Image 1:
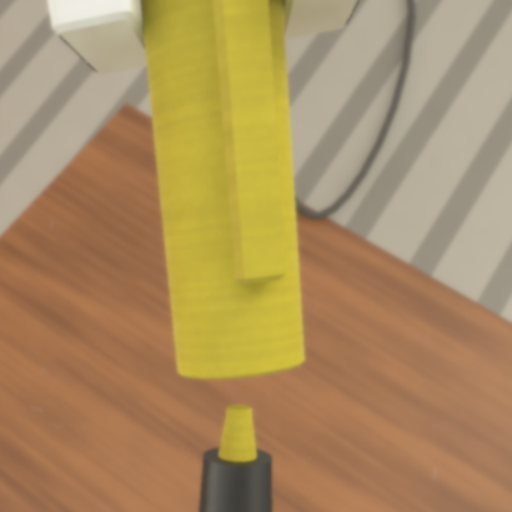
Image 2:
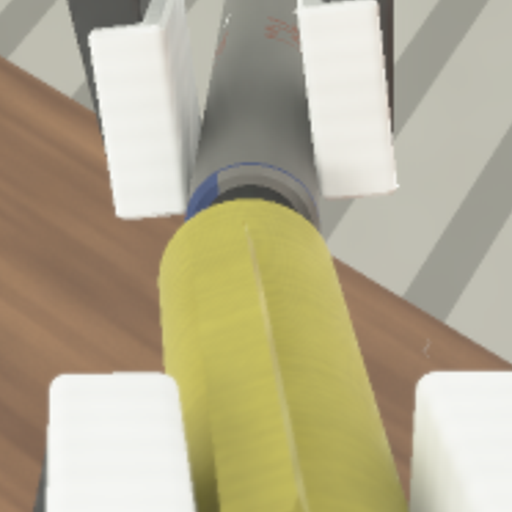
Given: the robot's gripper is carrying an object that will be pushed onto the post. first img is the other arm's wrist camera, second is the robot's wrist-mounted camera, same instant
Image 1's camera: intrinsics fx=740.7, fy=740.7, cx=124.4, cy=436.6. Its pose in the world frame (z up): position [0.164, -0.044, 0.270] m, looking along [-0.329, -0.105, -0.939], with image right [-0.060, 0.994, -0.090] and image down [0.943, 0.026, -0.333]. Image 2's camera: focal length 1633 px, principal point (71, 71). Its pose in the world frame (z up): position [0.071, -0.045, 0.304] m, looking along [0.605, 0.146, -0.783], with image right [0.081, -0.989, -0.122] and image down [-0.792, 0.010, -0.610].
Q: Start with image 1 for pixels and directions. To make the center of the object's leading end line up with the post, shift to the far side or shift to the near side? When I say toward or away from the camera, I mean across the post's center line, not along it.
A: Far side
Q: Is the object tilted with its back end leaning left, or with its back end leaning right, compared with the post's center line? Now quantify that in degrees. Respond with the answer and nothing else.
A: 7° left
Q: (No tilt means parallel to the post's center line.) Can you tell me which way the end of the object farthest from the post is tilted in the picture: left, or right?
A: Left
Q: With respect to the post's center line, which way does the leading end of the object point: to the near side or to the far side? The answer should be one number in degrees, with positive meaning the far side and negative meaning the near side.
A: -1
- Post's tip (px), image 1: (239, 407)
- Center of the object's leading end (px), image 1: (240, 367)
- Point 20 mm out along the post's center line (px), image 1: (246, 215)
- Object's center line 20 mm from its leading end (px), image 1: (223, 159)
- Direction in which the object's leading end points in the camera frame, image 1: [0.12, 0.97, 0.23]
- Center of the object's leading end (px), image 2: (245, 278)
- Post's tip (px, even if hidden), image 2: (245, 302)
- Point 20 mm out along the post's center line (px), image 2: (235, 437)
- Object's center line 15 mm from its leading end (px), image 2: (264, 380)
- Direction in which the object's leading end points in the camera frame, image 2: [0.02, -0.32, 0.95]
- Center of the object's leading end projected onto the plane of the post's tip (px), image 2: (248, 249)
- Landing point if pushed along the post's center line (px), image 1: (238, 416)
